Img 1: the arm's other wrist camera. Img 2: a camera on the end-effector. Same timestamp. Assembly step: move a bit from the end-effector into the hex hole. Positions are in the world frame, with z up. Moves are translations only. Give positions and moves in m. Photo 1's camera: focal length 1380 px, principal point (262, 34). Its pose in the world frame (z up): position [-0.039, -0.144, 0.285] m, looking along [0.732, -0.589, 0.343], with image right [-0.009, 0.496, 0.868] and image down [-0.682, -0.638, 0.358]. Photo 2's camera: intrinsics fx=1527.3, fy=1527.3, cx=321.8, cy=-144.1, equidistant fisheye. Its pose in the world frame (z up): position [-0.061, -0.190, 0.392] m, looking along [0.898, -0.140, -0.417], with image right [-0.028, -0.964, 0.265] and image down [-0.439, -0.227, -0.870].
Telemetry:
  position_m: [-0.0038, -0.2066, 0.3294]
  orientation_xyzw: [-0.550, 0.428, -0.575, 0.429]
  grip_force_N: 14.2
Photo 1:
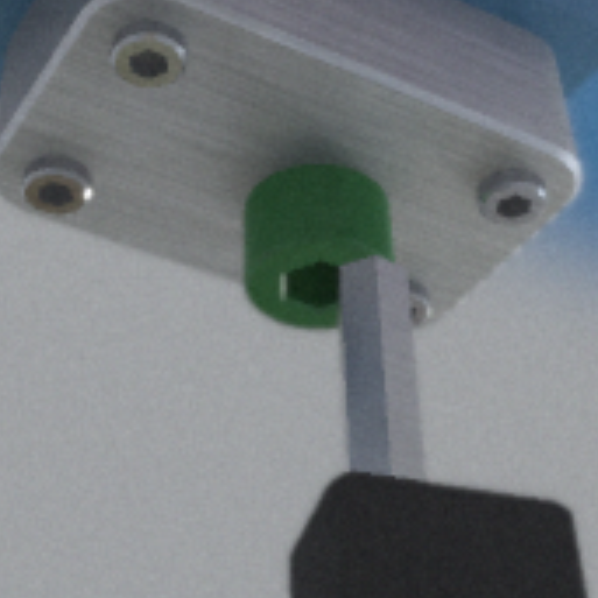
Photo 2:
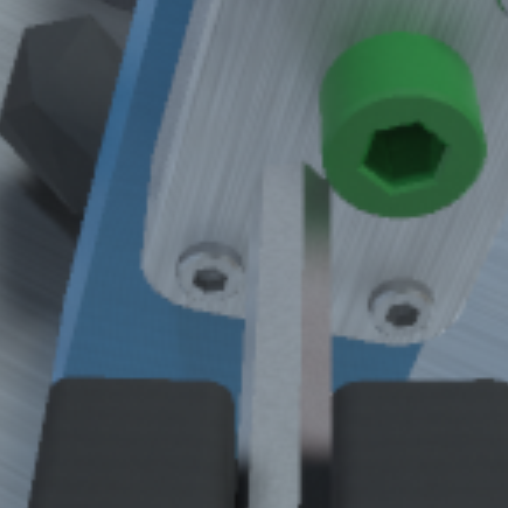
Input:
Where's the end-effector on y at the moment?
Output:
-0.2066
